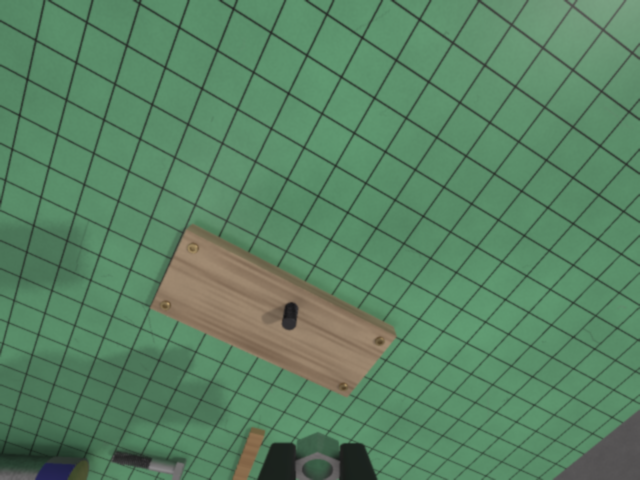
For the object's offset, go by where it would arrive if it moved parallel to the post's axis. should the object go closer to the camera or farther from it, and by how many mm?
farther from the camera, 6.1 mm
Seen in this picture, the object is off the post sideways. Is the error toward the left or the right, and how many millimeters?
Toward the right, 11.5 mm
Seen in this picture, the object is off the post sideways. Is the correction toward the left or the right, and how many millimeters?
Toward the left, 11.5 mm
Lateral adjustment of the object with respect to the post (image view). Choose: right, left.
Left
